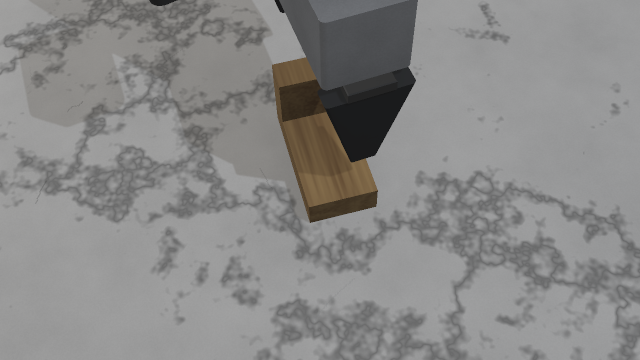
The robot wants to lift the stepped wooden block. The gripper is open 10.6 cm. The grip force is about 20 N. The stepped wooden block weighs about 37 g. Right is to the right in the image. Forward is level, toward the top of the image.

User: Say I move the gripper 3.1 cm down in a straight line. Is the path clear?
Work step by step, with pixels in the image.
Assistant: Path of the gripper's tip: (322, 75) to (323, 112)
Height above the table: 3.8 cm to 0.7 cm
After 2.2 cm, a finger hits the stepped wooden block at (348, 178).
Answer: No
